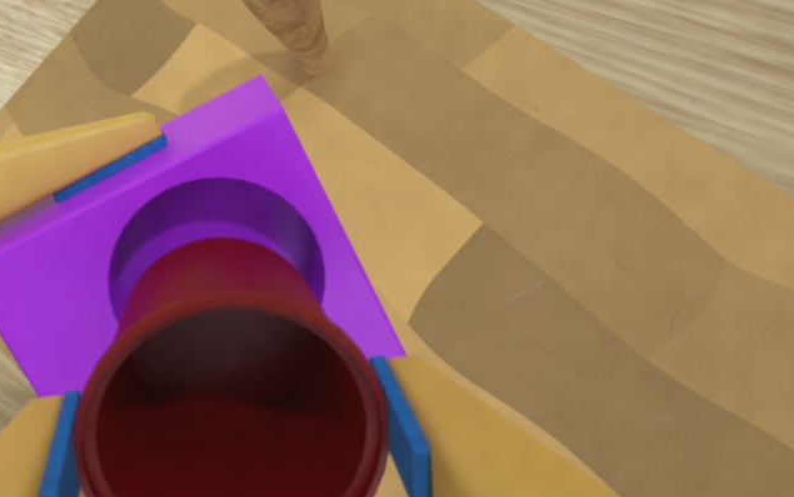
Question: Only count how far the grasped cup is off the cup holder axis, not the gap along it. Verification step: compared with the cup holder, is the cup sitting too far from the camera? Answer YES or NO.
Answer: YES

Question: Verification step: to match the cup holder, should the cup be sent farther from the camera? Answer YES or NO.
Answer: NO

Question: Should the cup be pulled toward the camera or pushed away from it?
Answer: pulled
